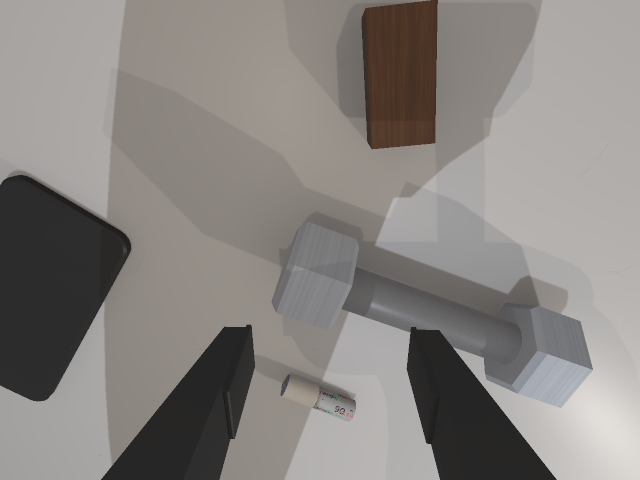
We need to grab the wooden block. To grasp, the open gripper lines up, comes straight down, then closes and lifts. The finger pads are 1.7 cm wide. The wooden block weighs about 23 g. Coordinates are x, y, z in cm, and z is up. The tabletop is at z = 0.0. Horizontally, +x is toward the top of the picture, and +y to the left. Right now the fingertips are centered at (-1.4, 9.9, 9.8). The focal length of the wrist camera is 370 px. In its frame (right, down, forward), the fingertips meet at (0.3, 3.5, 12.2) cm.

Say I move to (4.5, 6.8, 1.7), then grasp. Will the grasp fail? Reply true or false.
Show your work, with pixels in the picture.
Open fingertips: (344, 134) and (453, 133)
Their height above the table: 1.7 cm
Way in: clear.
The fingers overlap it by 0.7 cm from their tips.
Width at the pads: 2.9 cm
Once gripped, the pads press on it head-on.
Weight: about 23 g
Center of mass: (397, 80), 2.3 cm horizontally from the middle of where it's gripped
The pads can hold that.
Answer: false

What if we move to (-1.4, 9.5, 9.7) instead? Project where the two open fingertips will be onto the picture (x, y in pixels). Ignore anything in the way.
(265, 343) and (419, 346)

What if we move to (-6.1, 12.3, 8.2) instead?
(212, 409) and (332, 412)
